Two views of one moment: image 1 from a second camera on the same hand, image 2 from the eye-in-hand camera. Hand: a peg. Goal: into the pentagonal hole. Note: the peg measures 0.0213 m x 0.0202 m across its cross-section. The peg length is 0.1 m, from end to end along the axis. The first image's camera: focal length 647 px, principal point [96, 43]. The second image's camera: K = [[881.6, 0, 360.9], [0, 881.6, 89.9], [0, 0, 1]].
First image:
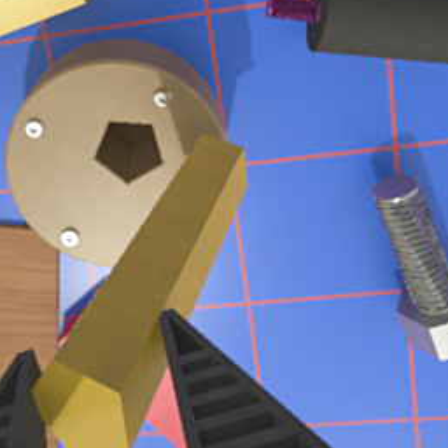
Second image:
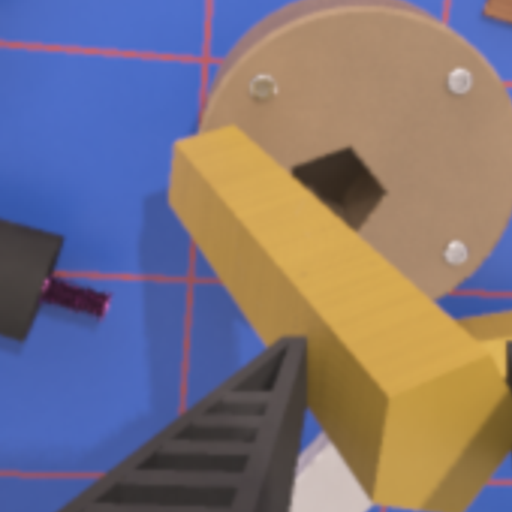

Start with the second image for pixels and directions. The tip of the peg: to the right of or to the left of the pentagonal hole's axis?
left
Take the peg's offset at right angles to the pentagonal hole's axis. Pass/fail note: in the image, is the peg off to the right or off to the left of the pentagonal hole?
Off to the left
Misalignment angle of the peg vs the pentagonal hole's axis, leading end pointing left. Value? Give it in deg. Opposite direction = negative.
+18
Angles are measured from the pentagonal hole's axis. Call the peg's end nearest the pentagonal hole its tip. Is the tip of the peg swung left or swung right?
It's swung left.
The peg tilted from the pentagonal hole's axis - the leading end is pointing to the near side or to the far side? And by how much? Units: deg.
near side, 2°
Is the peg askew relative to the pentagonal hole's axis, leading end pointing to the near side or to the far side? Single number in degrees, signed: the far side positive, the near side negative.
-2
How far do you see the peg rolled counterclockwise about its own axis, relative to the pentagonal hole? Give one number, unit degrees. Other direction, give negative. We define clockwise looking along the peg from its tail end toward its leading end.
-9
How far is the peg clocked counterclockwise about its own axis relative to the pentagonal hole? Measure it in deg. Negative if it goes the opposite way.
-9
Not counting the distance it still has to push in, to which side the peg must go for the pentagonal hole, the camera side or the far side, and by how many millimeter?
To the far side, 9.5 mm.
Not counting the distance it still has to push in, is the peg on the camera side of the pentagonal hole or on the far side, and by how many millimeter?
On the camera side, 9.5 mm.
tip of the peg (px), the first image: [217, 164]
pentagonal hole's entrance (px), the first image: [129, 150]
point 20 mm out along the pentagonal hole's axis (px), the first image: [124, 177]
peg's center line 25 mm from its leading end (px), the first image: [194, 204]
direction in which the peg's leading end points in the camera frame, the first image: [0.41, -0.29, 0.86]
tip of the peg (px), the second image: [212, 172]
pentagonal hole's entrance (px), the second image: [334, 195]
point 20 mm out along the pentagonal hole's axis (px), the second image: [343, 229]
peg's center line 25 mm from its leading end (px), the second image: [248, 212]
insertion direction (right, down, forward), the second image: [-0.11, -0.23, 0.97]
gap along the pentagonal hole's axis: 5.9 mm
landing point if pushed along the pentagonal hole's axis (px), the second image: [214, 163]
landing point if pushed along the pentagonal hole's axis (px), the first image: [215, 157]
